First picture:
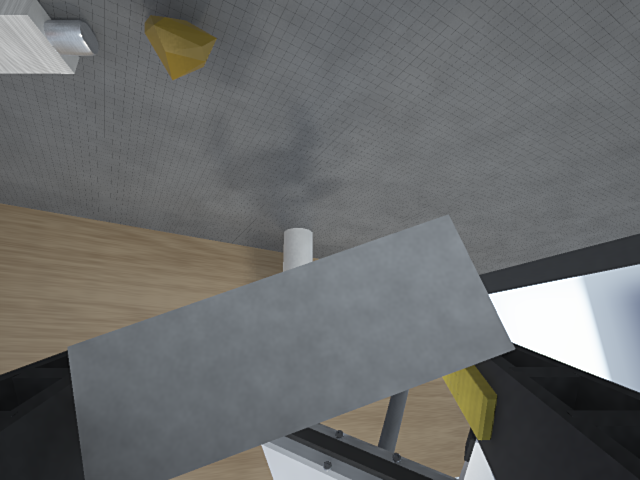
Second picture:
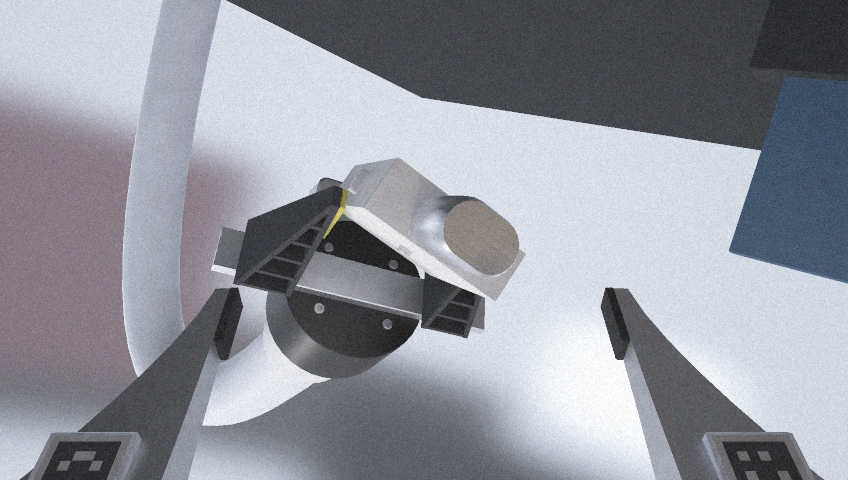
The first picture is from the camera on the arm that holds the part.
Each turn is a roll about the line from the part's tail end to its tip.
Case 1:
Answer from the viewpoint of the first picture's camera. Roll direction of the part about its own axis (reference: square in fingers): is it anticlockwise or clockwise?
Anticlockwise
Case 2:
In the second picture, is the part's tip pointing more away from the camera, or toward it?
Toward
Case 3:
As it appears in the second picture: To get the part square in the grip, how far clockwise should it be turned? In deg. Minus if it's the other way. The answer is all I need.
-19
